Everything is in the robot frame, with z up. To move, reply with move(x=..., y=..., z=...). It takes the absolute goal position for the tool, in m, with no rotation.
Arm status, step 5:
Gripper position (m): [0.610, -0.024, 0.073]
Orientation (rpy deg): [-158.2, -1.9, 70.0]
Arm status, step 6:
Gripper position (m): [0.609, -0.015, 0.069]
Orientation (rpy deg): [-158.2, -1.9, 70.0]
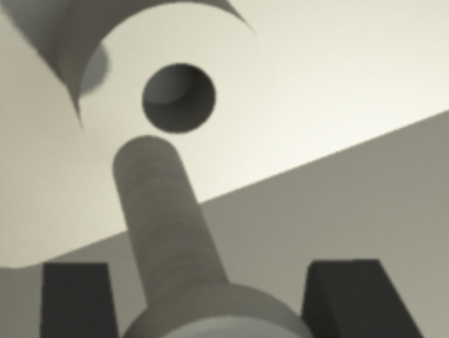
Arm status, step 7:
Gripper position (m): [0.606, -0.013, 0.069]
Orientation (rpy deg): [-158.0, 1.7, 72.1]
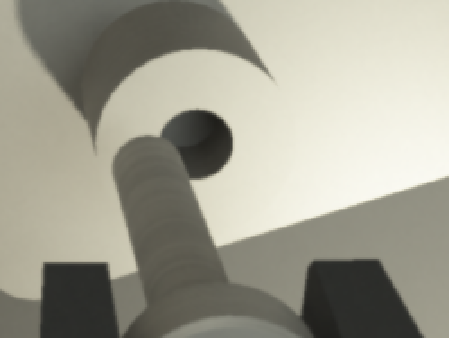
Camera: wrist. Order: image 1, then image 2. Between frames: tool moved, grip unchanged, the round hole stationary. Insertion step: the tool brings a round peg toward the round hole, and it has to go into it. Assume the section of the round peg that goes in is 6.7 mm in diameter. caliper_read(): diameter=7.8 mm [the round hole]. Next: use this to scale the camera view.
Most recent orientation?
[-158.0, 1.7, 72.1]

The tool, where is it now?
[0.606, -0.013, 0.069]

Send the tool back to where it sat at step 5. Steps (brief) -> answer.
Now at [0.606, -0.013, 0.069]
Move by [0.004, -0.011, 0.004]
x: 0.606 + 0.004 = 0.610
y: -0.013 - 0.011 = -0.024
z: 0.069 + 0.004 = 0.073
Answer: move(x=0.610, y=-0.024, z=0.073)
